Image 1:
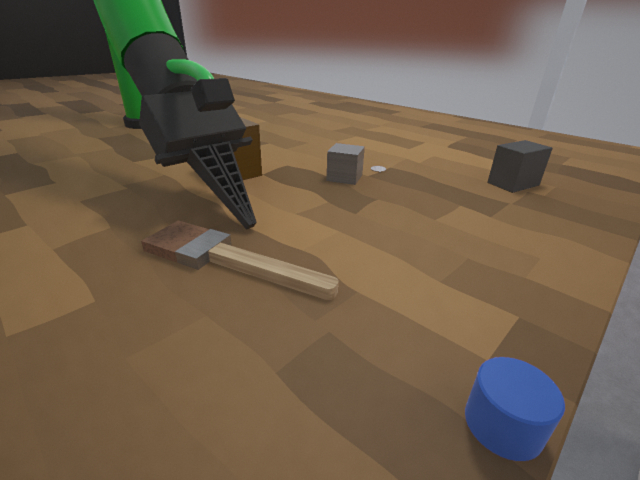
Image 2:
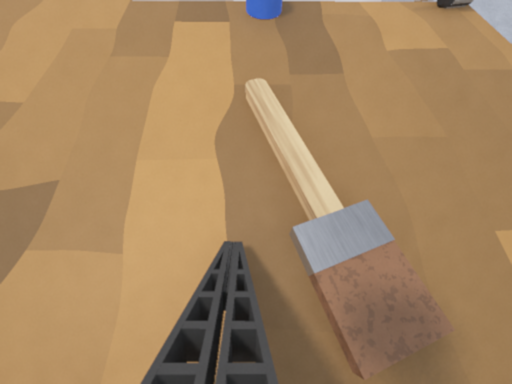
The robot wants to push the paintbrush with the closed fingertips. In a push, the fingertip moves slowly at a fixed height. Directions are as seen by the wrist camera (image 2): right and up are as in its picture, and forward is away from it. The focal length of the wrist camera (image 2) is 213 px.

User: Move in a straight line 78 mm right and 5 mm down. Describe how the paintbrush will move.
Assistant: It slides, and turns counterclockwise by about 20° (seen from above).

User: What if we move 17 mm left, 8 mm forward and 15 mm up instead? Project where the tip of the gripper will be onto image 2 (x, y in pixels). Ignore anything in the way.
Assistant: (206, 219)
